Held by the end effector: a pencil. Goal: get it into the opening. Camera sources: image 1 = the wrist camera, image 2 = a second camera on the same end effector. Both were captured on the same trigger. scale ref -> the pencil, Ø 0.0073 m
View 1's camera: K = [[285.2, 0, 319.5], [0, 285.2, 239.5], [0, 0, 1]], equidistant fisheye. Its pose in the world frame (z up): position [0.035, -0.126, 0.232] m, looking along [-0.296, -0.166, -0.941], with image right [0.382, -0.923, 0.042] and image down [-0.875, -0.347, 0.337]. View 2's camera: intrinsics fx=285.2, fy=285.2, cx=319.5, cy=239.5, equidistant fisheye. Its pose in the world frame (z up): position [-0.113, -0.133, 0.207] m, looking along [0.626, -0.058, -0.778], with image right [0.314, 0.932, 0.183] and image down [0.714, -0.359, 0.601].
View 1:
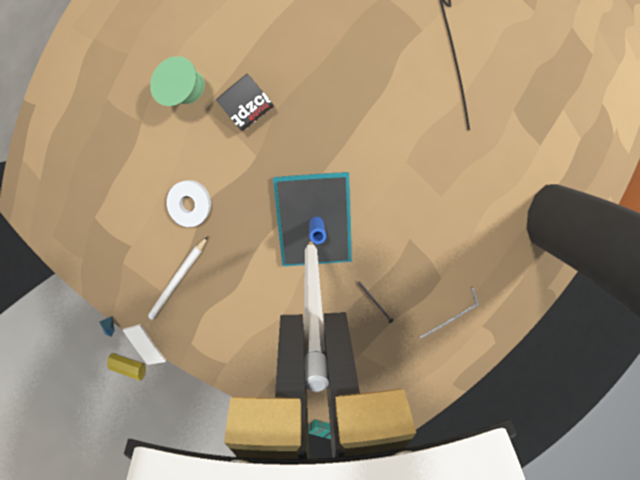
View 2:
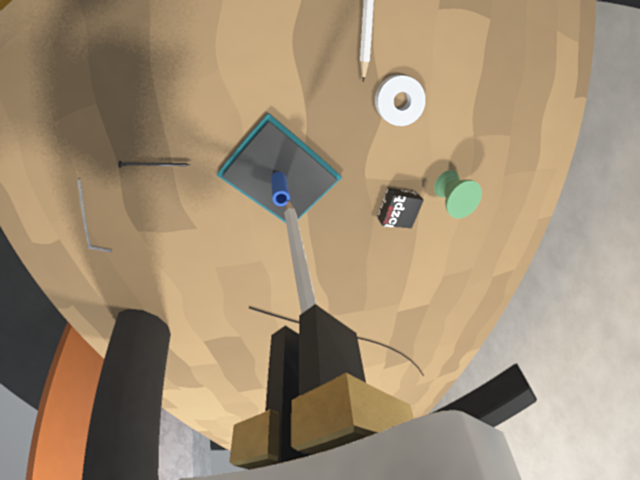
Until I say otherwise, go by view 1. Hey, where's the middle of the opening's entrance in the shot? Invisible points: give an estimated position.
(317, 236)
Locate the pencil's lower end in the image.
(310, 240)
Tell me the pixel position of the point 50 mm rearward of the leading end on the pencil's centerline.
(311, 273)
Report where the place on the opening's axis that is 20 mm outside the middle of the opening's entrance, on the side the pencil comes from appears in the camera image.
(318, 246)
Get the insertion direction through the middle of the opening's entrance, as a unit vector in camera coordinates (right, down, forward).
[-0.04, -0.34, 0.94]
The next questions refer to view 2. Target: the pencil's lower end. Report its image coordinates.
(287, 200)
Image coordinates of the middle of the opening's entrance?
(281, 198)
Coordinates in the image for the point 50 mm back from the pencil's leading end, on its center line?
(297, 249)
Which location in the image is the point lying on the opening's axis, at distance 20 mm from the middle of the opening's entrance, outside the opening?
(283, 214)
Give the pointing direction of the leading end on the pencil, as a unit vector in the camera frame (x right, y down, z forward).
[-0.18, -0.60, 0.78]
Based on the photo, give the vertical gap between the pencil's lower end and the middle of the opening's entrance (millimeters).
8.9 mm
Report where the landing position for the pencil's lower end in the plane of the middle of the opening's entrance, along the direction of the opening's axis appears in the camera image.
(286, 193)
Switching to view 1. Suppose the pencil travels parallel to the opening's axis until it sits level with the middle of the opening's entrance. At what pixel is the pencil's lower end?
(310, 236)
